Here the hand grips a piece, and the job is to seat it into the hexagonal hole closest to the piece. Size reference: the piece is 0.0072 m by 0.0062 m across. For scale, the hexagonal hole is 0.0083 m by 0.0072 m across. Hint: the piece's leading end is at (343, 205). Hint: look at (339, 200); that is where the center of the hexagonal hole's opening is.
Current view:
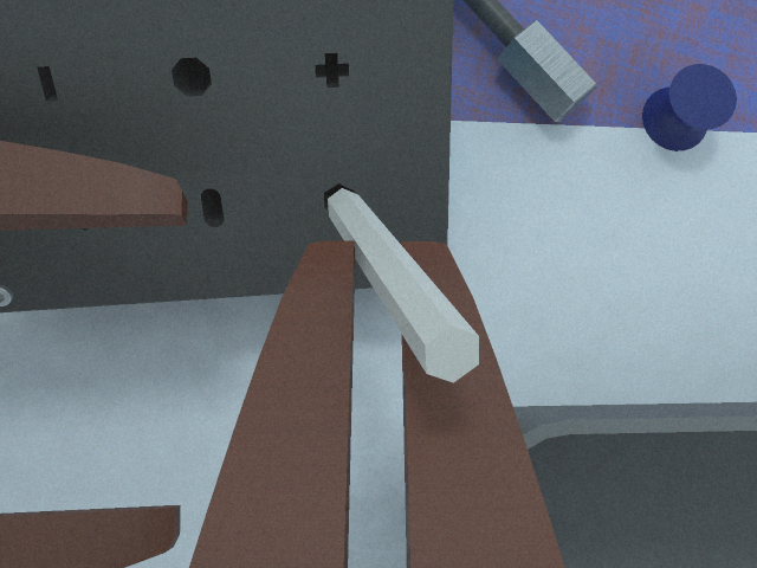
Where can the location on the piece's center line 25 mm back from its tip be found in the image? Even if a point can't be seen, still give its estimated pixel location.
(371, 244)
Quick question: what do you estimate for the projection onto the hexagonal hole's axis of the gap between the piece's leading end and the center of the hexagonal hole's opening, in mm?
23
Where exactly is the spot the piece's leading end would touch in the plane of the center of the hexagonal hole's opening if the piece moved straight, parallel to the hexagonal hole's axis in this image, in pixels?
(339, 165)
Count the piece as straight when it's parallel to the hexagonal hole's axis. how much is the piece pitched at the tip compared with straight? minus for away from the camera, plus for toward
-7°
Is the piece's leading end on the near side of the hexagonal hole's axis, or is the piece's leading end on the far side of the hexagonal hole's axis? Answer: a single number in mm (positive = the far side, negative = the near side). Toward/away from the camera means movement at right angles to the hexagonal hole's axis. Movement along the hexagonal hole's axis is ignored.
-9
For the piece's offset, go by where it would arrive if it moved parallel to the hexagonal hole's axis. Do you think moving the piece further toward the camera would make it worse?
Yes
